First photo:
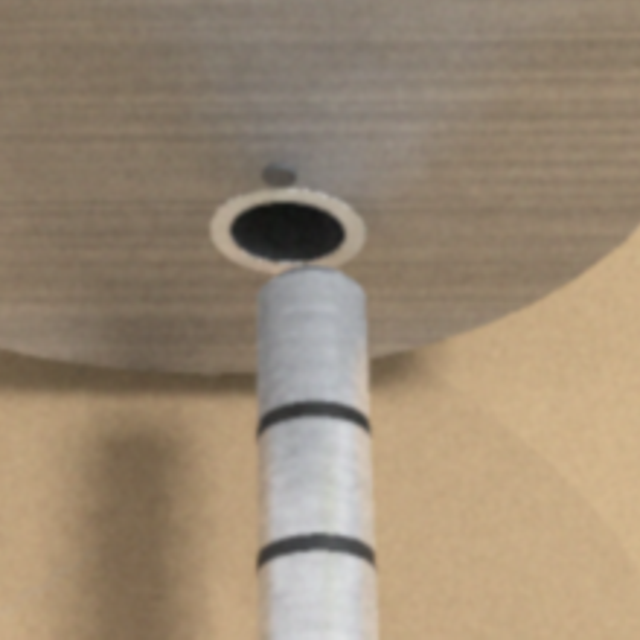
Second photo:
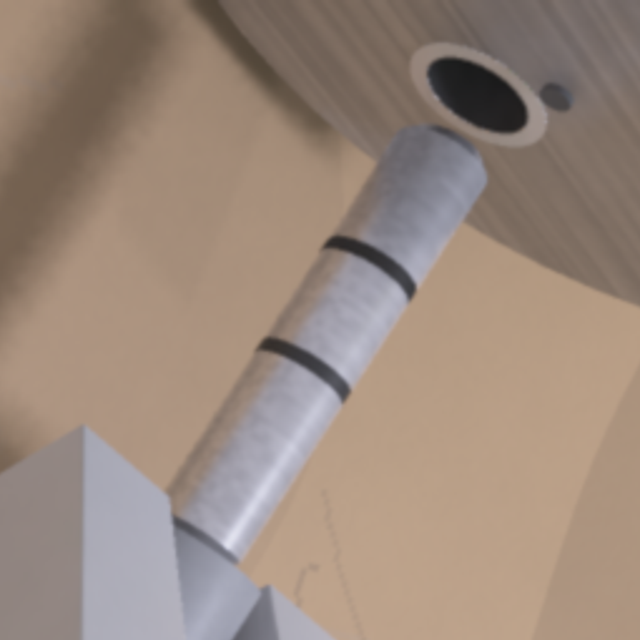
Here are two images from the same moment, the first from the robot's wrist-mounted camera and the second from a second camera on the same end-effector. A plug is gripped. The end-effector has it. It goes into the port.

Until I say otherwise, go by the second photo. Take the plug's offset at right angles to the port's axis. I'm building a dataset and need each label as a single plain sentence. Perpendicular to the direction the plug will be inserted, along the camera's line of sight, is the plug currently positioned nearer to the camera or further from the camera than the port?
It is positioned further from the camera.

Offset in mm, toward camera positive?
-2 mm

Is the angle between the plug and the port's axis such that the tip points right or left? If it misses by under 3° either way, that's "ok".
ok

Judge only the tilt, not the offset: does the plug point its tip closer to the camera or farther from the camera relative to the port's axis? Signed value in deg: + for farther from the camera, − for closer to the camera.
-3

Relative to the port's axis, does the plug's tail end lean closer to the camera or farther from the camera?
farther

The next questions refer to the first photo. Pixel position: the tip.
(310, 284)

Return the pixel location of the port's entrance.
(287, 232)

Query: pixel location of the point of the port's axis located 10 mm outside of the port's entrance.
(280, 385)

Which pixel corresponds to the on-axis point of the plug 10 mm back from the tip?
(313, 443)

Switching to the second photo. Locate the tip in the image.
(449, 146)

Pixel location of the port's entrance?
(477, 95)

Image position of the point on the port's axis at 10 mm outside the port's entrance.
(387, 226)

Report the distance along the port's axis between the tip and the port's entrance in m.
0.003 m

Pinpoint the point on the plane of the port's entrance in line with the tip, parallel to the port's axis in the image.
(473, 111)

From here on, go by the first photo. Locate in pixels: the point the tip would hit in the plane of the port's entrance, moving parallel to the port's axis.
(312, 244)

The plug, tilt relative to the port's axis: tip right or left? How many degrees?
3° left

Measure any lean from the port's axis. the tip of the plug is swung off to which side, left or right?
left
